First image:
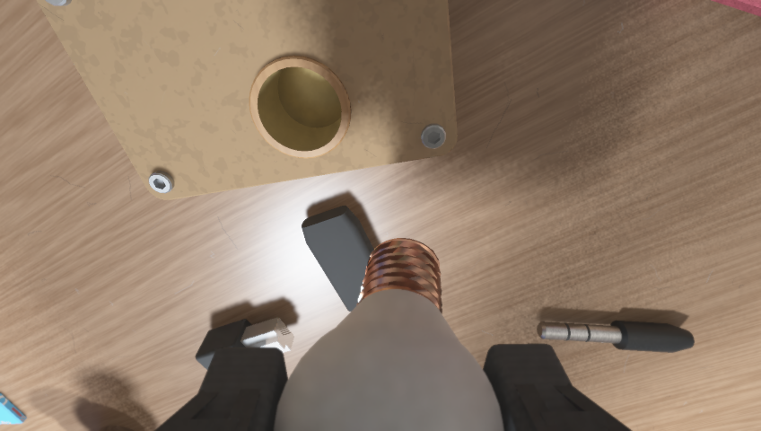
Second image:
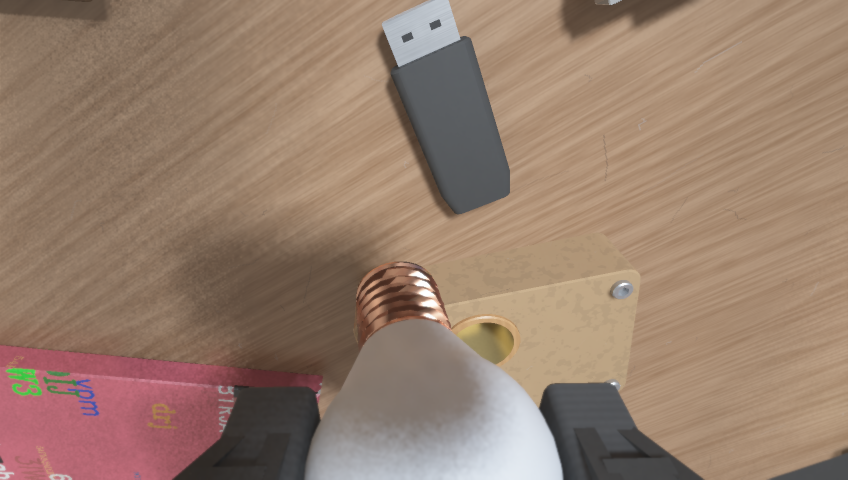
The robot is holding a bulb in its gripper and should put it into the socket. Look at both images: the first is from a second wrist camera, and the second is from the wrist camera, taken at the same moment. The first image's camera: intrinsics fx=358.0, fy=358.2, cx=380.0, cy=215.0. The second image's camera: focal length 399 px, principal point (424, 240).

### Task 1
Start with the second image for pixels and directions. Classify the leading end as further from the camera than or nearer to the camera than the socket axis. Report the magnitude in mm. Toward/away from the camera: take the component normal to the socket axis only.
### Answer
nearer, 35.0 mm

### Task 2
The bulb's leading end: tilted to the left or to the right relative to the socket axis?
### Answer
left

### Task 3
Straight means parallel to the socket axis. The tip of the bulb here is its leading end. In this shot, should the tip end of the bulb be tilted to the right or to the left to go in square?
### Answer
It should be tilted to the right.

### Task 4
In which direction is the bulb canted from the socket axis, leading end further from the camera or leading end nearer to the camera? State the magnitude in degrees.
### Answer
nearer, 1°

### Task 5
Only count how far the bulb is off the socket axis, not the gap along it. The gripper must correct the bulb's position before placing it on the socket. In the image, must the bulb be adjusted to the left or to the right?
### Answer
To the right

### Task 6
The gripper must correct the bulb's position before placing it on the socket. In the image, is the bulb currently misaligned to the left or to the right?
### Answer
To the left
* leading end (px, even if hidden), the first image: (403, 265)
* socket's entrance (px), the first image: (299, 111)
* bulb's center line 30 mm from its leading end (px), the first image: (392, 385)
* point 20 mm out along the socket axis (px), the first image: (275, 144)
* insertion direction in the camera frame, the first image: [0.01, -0.53, 0.85]
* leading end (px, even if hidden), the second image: (396, 292)
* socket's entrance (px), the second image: (482, 346)
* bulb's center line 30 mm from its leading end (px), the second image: (423, 427)
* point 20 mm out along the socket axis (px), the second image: (499, 410)
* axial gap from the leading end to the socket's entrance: 13.1 mm
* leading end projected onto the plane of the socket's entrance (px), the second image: (395, 256)
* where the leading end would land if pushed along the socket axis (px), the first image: (401, 233)

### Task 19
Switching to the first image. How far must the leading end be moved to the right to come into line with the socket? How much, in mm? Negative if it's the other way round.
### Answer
-28.5

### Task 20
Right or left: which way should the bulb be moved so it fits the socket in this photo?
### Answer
left
